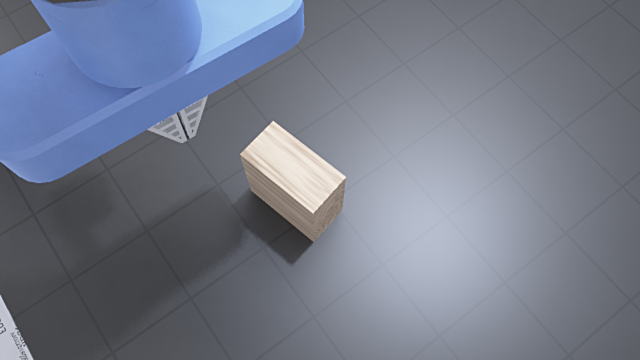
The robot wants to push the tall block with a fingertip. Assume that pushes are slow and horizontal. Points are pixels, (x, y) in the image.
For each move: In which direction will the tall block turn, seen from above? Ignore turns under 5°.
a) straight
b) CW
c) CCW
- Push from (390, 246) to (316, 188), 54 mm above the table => a
